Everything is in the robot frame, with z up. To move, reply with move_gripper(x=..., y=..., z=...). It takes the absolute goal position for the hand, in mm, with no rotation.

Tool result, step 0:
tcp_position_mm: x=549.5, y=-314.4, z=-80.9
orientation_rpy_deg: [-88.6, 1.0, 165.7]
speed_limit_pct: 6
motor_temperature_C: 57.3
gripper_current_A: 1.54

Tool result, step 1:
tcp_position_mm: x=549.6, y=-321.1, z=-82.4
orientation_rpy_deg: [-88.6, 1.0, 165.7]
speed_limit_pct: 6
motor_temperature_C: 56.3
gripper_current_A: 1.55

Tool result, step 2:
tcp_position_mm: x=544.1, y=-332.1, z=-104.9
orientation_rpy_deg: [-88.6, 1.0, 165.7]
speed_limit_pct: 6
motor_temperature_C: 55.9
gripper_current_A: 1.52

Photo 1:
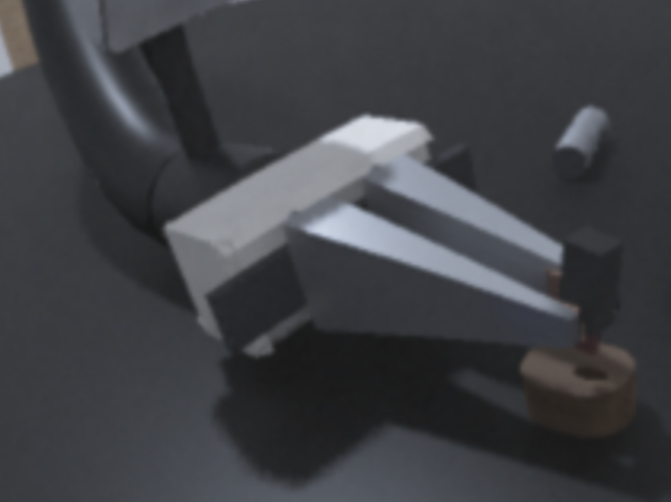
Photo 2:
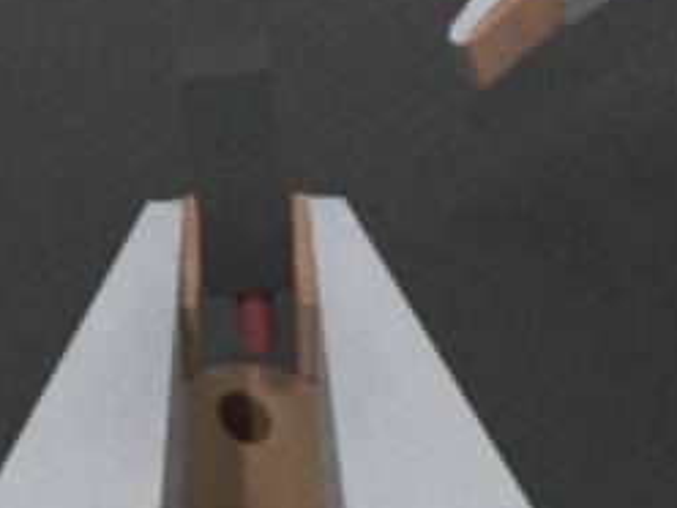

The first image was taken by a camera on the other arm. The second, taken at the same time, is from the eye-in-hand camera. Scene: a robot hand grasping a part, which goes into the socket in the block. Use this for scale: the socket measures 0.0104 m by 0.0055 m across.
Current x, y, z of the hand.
x=544.1, y=-332.1, z=-104.9

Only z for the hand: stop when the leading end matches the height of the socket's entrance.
move_gripper(x=544.1, y=-332.1, z=-115.2)

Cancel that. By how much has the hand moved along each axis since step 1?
x=-5.5, y=-11.0, z=-22.5

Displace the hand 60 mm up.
move_gripper(x=544.1, y=-332.1, z=-44.9)
